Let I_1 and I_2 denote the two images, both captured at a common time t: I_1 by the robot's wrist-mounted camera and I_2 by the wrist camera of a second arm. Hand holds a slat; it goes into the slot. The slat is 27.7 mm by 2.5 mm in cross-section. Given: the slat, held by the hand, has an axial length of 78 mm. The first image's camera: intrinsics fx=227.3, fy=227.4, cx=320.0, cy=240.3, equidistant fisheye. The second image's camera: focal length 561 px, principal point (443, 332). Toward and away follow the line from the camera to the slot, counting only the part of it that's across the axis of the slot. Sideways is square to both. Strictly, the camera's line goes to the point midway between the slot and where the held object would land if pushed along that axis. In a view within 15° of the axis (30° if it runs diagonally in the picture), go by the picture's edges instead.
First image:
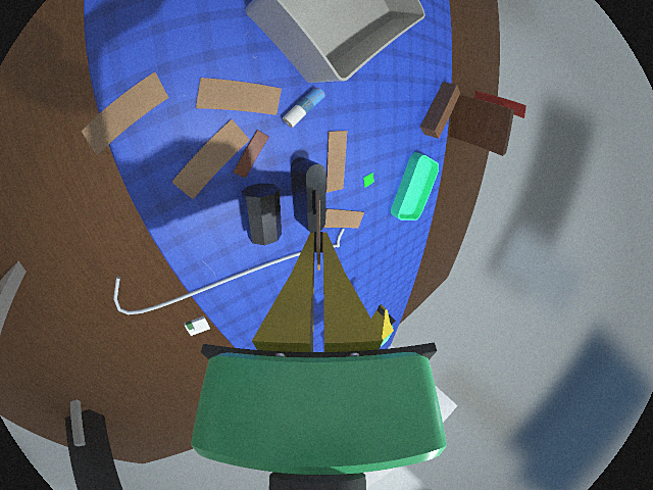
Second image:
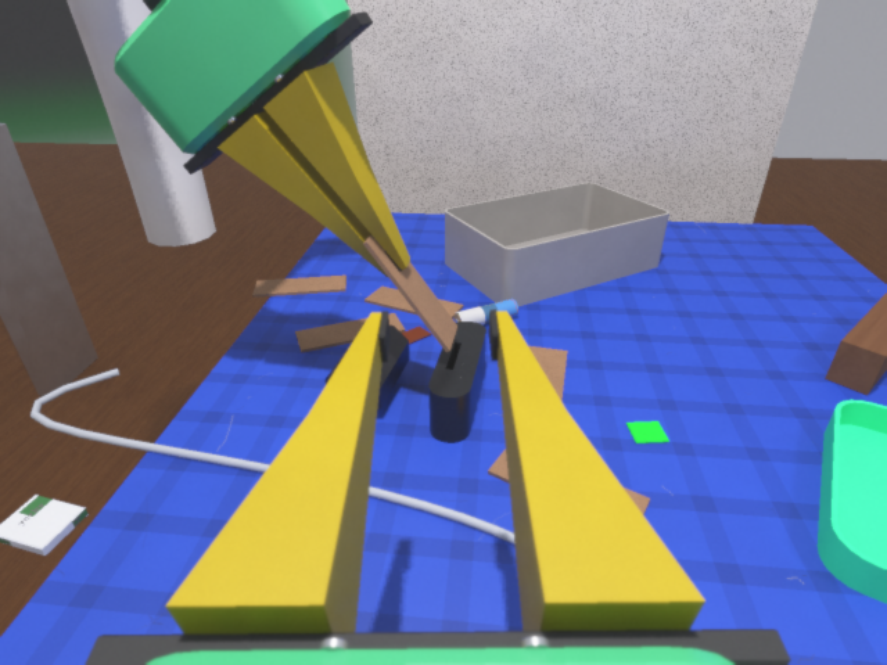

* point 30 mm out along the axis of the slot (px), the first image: (330, 214)
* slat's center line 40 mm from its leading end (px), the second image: (413, 287)
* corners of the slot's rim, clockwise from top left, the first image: (311, 190), (315, 189), (316, 214), (312, 215)
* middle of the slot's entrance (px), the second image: (453, 355)
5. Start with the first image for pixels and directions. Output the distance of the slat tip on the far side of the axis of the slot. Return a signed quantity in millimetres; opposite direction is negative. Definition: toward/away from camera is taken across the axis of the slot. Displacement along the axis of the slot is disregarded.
-1.6
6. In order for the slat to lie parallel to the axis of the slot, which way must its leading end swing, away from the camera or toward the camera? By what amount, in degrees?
toward, 25.8°
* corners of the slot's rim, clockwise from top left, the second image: (454, 342), (461, 343), (453, 369), (445, 369)
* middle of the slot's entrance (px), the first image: (314, 202)
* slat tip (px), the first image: (319, 206)
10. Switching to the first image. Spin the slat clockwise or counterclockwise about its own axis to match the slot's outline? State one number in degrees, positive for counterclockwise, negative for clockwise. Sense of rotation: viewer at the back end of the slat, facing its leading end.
-0.7
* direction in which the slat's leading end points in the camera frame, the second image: [0.57, 0.75, 0.34]
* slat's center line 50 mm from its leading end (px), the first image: (318, 235)
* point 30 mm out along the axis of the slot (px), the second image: (454, 312)
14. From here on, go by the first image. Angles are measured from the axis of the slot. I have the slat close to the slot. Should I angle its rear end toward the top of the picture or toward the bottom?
Top
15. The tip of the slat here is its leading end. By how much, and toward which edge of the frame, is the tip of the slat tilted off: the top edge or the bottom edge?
24.1° toward the top edge
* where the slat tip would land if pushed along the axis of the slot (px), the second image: (452, 354)
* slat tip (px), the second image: (452, 339)
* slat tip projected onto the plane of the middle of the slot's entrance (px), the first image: (313, 202)
